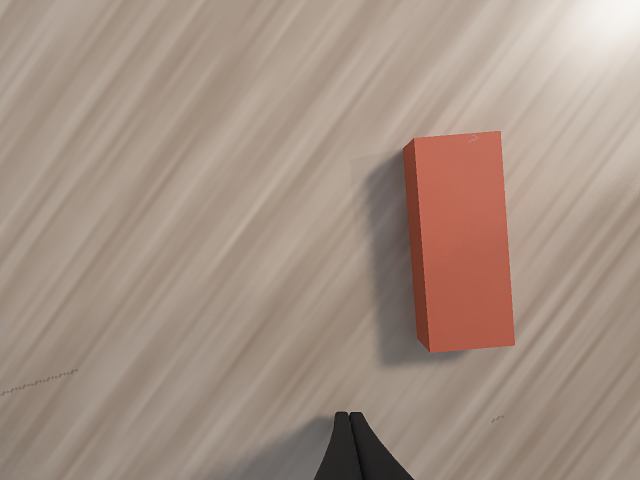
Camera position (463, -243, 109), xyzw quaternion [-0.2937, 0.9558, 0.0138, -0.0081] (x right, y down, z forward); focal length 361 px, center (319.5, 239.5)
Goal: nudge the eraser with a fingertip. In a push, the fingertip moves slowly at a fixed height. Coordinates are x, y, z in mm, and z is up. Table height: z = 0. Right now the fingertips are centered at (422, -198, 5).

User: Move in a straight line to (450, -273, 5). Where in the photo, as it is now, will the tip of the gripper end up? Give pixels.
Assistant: (413, 166)

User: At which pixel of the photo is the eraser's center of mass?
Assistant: (456, 241)

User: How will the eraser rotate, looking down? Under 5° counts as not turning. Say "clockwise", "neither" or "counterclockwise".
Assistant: clockwise

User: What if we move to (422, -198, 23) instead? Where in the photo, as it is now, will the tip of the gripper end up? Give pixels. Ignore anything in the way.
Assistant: (354, 478)

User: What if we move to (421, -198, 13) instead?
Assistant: (354, 455)

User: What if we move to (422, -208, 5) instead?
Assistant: (367, 406)
